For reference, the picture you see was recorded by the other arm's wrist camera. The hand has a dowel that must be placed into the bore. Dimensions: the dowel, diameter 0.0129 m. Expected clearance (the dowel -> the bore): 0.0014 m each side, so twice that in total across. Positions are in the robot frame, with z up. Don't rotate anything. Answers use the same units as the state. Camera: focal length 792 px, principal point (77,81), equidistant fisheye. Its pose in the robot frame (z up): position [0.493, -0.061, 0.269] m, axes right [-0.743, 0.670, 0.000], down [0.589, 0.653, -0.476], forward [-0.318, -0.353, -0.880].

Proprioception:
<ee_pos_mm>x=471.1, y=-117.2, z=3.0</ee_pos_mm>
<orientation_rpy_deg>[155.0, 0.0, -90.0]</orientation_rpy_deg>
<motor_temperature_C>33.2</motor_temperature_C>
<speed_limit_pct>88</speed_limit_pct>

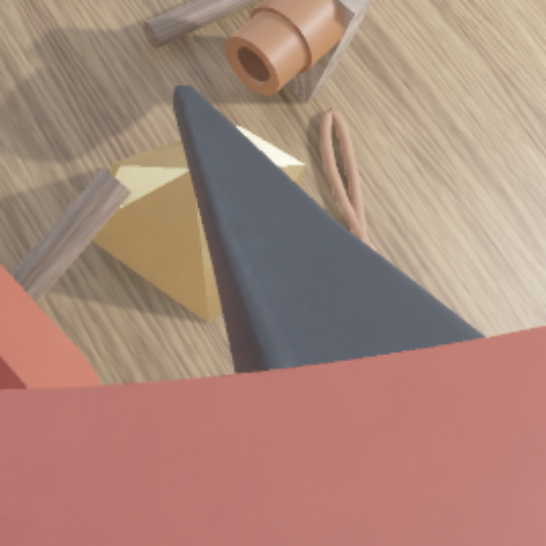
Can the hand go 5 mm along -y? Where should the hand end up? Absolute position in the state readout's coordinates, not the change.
x=471.1, y=-122.2, z=3.0
